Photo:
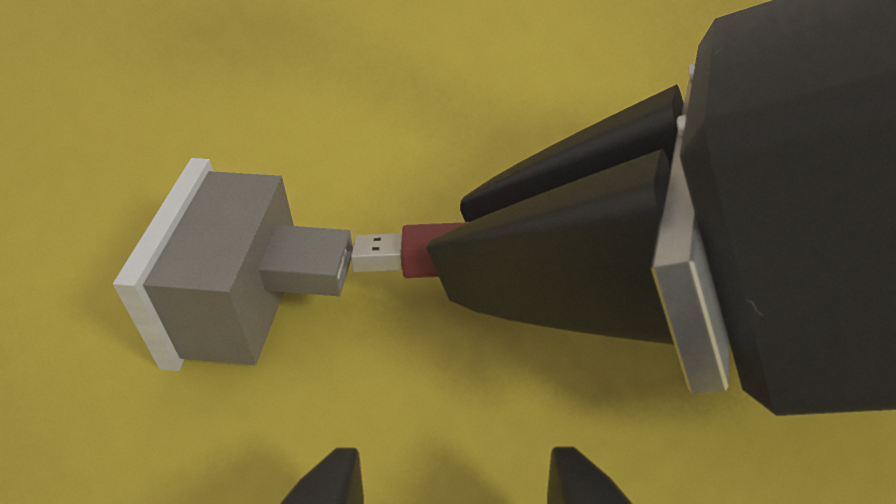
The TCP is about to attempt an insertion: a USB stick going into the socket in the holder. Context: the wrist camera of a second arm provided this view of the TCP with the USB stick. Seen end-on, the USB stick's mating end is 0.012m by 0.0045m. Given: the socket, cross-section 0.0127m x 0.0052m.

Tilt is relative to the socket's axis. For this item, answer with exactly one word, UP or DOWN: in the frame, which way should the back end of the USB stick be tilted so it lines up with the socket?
DOWN
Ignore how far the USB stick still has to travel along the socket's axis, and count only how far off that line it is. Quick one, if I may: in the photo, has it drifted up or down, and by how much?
Up, 2 mm
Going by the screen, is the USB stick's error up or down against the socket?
The error is up on the screen.
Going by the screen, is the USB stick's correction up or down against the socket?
The correction is down on the screen.
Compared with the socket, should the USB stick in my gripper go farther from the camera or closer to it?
It should go closer to the camera.
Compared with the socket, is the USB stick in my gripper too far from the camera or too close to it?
It's too far from the camera.
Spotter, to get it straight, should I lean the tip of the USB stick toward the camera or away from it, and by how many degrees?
Away from the camera, 6°
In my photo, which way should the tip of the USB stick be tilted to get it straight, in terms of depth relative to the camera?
Away from the camera
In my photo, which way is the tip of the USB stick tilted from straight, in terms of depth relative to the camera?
Toward the camera
